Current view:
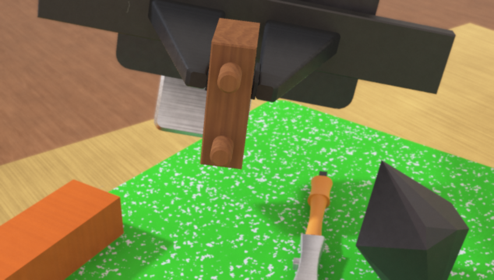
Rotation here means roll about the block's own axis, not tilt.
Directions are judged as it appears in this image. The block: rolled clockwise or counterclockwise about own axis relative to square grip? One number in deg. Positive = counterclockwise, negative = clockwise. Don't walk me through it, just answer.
4

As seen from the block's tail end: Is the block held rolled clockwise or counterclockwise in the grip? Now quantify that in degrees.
clockwise, 4 deg

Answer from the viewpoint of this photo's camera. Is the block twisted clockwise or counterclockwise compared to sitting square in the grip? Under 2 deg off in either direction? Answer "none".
counterclockwise
